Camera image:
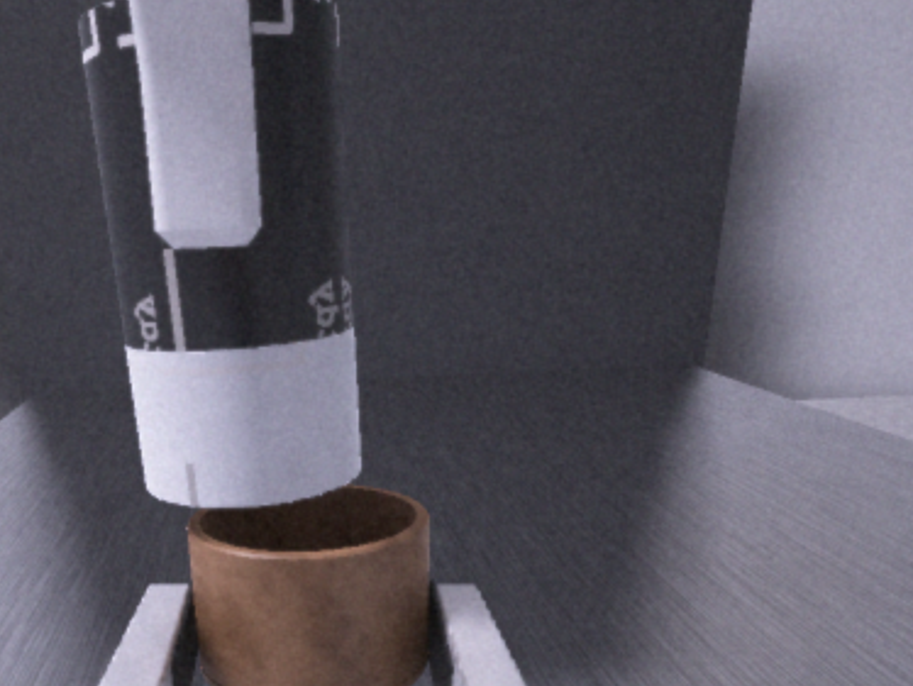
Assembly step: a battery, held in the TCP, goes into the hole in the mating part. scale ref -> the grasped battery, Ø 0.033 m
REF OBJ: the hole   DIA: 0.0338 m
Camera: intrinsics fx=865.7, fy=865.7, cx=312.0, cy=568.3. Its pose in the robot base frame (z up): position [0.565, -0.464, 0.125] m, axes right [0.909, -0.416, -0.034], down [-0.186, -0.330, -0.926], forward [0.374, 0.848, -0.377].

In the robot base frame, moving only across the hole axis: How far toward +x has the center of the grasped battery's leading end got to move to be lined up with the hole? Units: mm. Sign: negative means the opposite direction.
6.9
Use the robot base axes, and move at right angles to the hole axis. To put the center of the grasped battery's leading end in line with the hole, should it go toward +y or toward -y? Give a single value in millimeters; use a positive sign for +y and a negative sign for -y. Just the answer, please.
-4.0
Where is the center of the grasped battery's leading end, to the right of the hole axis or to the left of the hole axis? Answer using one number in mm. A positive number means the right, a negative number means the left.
-7.9
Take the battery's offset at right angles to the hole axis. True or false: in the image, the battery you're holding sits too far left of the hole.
True
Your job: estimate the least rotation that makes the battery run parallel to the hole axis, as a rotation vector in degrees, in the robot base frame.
[0, 2, 0]
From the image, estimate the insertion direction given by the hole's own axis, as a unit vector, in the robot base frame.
[0.00, -0.02, -1.00]
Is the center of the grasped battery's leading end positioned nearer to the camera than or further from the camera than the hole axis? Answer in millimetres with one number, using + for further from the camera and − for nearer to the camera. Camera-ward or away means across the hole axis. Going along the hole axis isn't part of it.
1.2
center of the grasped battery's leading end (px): (254,475)
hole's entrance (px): (307,515)
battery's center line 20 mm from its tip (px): (241,343)
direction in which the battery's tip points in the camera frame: [0.07, 0.92, 0.37]
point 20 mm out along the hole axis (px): (302,386)
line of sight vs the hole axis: 73°
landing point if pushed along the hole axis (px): (257,515)
